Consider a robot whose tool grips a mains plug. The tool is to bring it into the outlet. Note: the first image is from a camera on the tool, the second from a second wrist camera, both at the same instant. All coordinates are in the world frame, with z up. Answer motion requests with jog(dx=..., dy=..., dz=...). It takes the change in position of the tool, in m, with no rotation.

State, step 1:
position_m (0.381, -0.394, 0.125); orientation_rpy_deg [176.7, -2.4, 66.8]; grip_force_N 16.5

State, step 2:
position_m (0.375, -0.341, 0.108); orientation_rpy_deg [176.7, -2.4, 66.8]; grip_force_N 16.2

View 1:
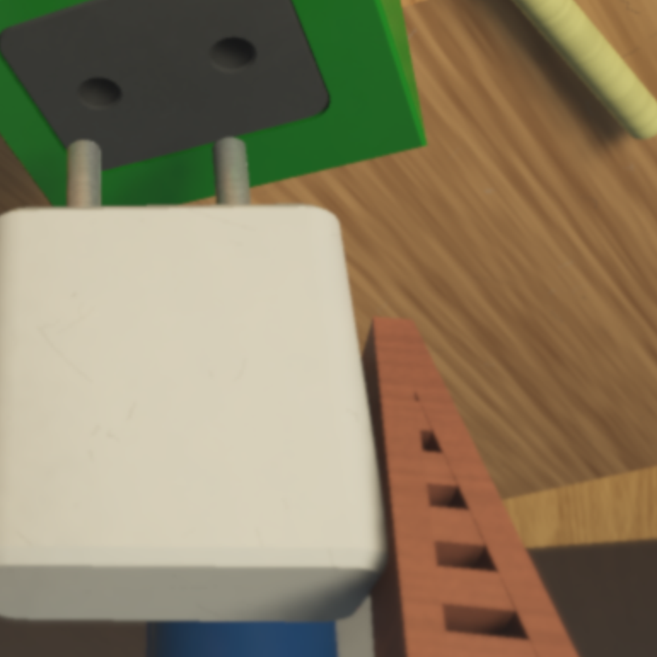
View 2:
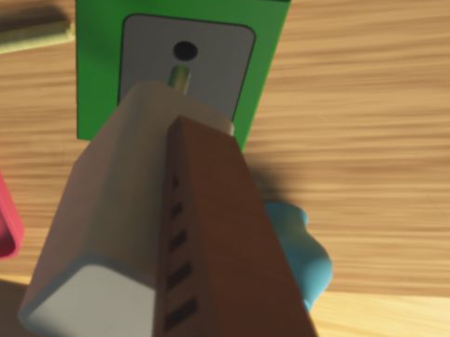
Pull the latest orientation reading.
[176.7, -2.4, 66.8]

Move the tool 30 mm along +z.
jog(dx=0.000, dy=0.000, dz=0.030)

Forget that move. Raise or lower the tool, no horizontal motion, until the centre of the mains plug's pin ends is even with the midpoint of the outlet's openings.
jog(dx=0.000, dy=0.000, dz=-0.009)
